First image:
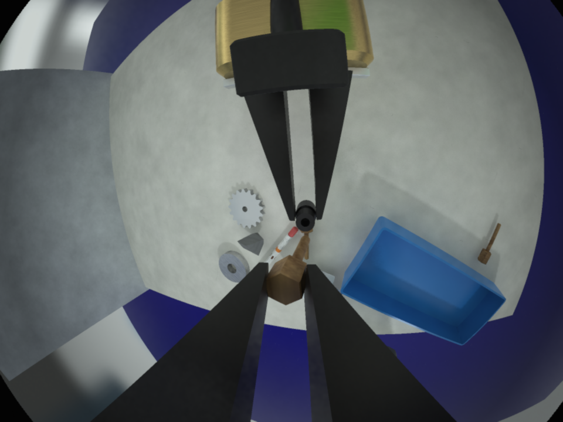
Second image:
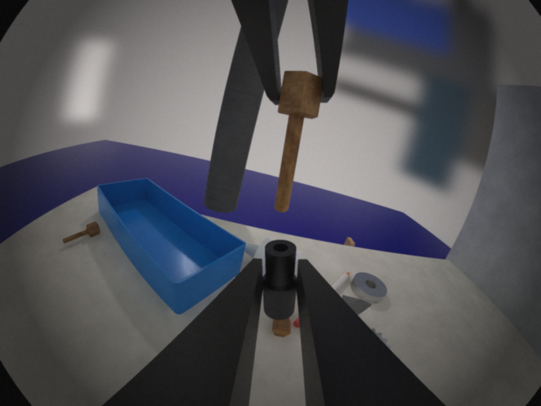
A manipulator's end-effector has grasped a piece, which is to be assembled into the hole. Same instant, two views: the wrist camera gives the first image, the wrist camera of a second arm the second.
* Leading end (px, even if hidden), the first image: [305, 239]
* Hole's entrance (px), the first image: [305, 222]
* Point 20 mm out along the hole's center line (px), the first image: [304, 232]
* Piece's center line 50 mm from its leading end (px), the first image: [285, 284]
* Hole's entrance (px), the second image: [280, 247]
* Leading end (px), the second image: [280, 210]
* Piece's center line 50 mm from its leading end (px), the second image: [301, 86]
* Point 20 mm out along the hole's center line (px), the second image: [281, 201]
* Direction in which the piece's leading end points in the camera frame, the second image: [-0.15, 0.93, 0.33]
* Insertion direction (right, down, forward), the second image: [-0.02, 0.94, 0.33]
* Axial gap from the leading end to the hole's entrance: 14 mm
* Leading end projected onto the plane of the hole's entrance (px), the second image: [280, 239]
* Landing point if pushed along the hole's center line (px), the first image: [306, 232]

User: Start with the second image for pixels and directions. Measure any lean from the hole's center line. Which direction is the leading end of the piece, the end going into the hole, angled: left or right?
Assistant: left

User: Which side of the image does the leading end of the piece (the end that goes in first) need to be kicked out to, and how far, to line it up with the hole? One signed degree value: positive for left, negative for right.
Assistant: -8°

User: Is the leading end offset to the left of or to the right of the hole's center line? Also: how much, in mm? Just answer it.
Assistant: 0 mm

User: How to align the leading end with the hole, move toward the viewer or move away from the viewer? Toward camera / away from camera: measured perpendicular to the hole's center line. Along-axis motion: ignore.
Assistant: Toward

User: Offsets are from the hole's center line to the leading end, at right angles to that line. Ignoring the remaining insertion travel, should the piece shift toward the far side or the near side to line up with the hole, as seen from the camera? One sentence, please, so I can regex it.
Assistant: It should shift toward the near side.
